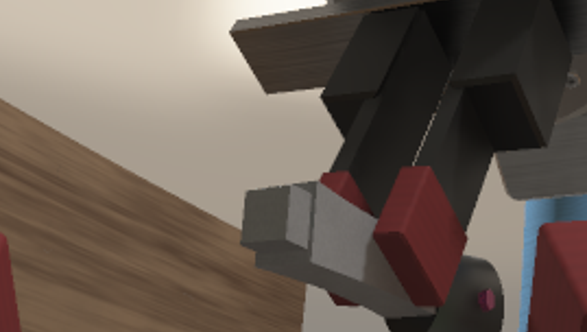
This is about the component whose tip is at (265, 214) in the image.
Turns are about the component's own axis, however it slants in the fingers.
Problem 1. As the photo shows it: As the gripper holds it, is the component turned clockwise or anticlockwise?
anticlockwise
